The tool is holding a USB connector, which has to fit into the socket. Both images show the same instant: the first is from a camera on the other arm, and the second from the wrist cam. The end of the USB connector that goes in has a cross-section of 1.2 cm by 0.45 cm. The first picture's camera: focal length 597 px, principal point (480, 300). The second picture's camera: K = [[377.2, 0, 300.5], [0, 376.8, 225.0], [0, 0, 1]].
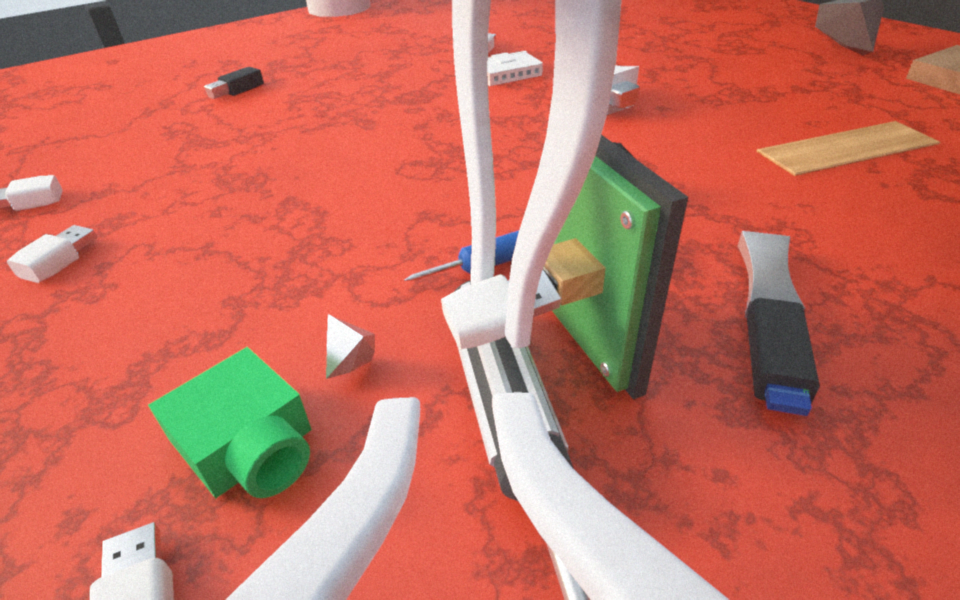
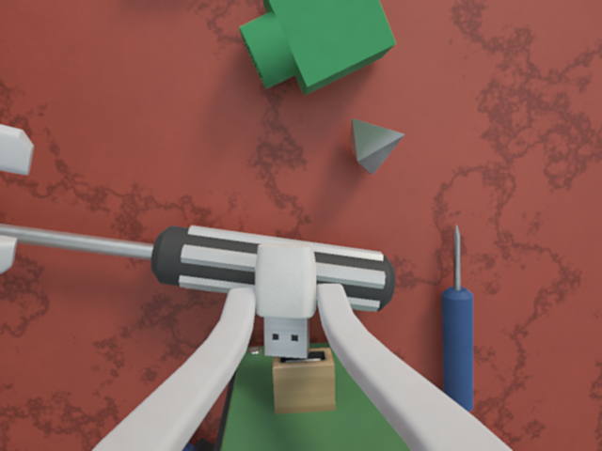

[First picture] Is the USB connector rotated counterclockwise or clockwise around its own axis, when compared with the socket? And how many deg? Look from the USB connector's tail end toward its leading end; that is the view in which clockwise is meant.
13 degrees clockwise

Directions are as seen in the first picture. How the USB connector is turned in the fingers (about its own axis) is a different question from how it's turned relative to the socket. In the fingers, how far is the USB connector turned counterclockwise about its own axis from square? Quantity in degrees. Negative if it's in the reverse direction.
-13

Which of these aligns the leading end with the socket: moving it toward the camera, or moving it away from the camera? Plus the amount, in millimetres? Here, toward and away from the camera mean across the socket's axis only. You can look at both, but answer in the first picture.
3.0 mm away

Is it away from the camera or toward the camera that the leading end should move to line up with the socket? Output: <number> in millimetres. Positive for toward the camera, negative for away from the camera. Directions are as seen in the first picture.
-3.0

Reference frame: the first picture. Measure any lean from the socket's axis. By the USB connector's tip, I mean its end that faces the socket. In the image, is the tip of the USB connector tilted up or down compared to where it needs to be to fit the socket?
up

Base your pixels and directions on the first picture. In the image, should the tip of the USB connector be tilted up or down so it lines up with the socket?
down

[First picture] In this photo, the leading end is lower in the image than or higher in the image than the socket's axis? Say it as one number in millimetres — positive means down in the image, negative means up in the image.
3.2

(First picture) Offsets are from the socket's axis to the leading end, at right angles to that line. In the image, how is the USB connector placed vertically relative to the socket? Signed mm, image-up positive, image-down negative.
-3.2 mm

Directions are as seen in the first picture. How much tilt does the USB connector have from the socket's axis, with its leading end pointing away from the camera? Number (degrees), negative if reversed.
-5
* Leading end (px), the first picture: (551, 287)
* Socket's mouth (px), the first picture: (547, 277)
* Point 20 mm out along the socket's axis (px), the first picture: (484, 296)
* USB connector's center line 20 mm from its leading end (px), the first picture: (487, 311)
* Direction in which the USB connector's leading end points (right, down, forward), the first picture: [0.92, -0.33, 0.19]
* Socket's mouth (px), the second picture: (302, 356)
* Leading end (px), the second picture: (286, 354)
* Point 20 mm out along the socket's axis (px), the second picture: (300, 288)
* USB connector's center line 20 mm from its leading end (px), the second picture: (286, 284)
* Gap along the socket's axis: 0.9 mm
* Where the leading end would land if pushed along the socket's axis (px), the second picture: (287, 357)
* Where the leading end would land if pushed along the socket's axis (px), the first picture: (554, 286)
